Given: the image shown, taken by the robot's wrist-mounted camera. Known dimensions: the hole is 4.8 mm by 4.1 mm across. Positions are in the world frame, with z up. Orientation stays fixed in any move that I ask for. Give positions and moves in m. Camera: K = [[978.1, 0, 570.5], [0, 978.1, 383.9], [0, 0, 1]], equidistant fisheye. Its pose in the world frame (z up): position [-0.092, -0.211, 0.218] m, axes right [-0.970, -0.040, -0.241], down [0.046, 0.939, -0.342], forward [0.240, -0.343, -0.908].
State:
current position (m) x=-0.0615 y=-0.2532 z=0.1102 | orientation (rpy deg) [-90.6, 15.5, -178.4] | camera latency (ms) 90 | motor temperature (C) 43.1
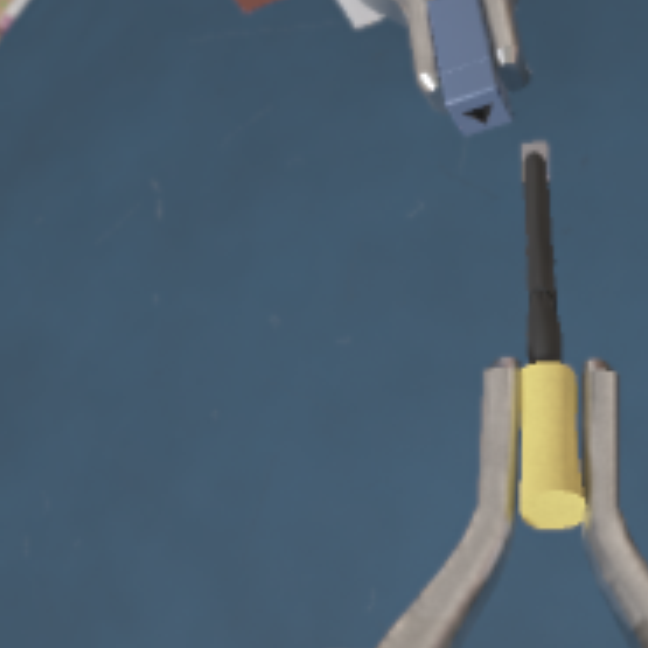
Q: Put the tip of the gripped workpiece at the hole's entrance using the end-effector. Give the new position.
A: x=-0.0517 y=-0.2620 z=0.1089
